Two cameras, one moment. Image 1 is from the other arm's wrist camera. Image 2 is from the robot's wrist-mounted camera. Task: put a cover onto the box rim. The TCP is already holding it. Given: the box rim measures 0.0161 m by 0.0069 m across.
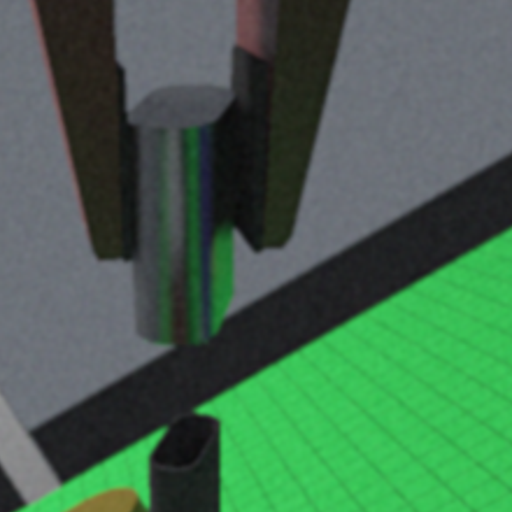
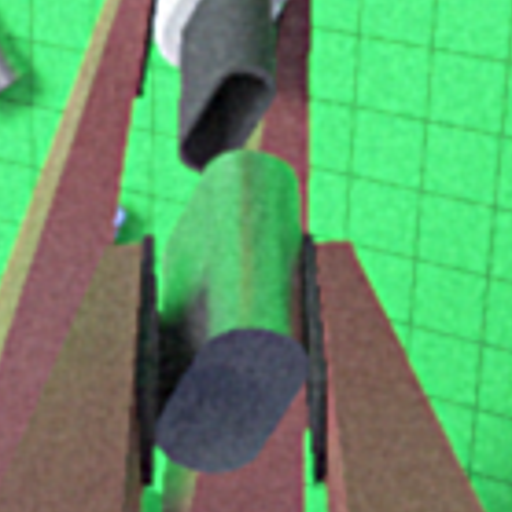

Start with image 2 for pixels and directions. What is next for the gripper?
Twist the cover 4.0° clockwise, as seen from its back end. Then slide it straight on.

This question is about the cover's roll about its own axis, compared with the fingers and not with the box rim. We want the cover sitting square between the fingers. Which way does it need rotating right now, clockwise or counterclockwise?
It needs rotating counterclockwise, by 24.0°.

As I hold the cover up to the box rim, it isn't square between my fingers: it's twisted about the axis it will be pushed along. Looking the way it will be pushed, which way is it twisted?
Clockwise
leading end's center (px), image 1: (185, 312)
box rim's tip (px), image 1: (185, 440)
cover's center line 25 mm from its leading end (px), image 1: (182, 105)
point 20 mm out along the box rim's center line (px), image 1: (183, 298)
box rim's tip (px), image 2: (225, 121)
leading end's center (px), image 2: (230, 220)
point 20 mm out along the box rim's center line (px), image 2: (227, 234)
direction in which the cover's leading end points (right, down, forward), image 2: [0.02, -0.55, 0.83]
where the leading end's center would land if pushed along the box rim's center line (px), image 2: (228, 119)
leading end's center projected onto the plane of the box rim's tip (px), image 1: (187, 439)
